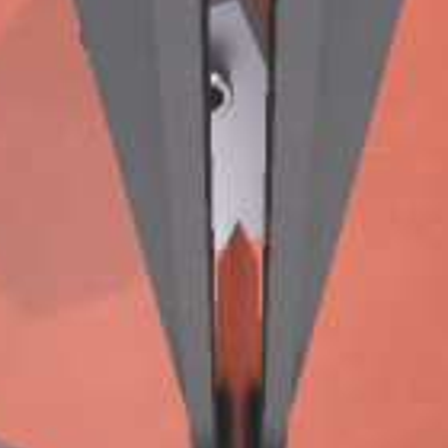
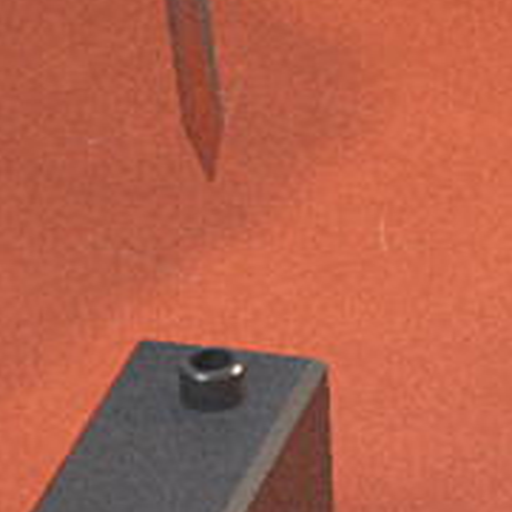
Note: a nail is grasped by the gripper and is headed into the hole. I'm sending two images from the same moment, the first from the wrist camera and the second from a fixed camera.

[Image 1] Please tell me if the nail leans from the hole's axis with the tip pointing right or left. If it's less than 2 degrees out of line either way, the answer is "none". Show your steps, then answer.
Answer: Tip at (238, 223)
30 mm back along its center line: (238, 391)
If it were straight, that would be at (261, 390)
The difference has a component of 23.2 px left
At about 8.12 px/mm, that's 23.2 / 8.12 = 2.9 mm
Its back end leans asin(2.9 / 30) = 6° that way, so its tip points right
Answer: right

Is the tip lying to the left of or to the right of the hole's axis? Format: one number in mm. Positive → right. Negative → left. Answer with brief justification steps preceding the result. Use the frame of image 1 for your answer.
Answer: Tip at (238, 223), hole at (205, 98)
Gap along the axis ≈ 28.2 mm
Pushed straight in, it lands at (221, 103)
Its miss has a component of 15.1 px right
Scale that way ≈ 6.37 px/mm
Offset = 15.1 / 6.37 = 2.4 mm
Answer: 2.4

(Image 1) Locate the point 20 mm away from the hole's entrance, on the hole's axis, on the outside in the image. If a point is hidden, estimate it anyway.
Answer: (216, 181)

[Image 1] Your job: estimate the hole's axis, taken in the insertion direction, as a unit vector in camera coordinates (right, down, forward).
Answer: [-0.10, -0.83, 0.55]

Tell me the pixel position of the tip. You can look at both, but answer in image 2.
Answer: (211, 180)

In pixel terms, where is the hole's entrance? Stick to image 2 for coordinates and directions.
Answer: (210, 360)

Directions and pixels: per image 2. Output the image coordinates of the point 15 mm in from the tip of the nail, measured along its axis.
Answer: (196, 74)

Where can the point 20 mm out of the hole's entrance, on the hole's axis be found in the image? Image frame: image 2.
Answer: (203, 227)

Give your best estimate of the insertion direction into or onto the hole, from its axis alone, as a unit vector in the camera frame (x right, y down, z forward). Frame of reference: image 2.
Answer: [0.03, 0.87, 0.50]

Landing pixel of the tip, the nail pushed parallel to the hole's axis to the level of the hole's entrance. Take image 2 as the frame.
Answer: (221, 368)

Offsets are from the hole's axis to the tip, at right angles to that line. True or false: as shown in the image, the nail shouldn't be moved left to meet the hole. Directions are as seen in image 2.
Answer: False

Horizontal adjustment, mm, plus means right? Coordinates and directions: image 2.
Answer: -1.3 mm
